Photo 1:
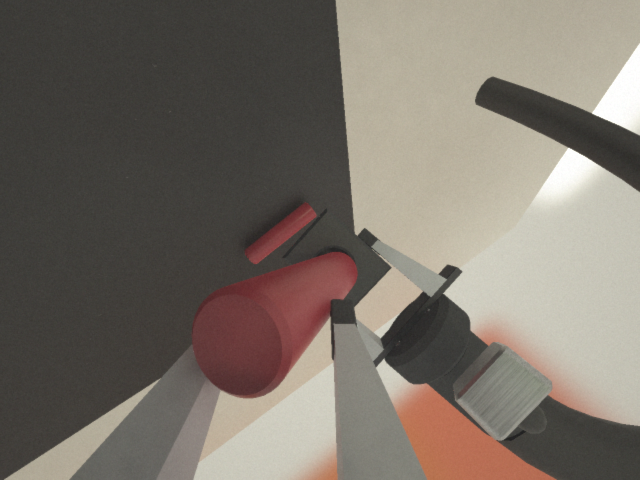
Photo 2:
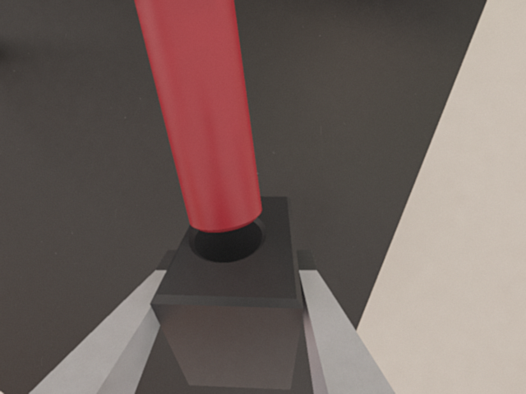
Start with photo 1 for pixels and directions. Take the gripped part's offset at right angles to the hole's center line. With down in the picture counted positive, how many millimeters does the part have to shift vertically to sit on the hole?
-0.9 mm
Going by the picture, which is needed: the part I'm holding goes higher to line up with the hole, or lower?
higher
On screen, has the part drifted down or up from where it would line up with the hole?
Down
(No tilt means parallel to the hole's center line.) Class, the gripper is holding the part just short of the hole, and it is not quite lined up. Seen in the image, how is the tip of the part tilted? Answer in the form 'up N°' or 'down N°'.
down 4°
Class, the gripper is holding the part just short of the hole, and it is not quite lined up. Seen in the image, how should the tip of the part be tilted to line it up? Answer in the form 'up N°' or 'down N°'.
up 4°
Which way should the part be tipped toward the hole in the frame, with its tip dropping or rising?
rising
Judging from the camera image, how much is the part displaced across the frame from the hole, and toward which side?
2.2 mm toward the right
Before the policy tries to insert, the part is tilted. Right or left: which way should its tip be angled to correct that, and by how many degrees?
Left, 15 degrees
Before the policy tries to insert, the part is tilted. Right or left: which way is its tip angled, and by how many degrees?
Right, 15 degrees
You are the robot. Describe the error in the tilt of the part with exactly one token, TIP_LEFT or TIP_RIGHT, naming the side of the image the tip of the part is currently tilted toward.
TIP_RIGHT
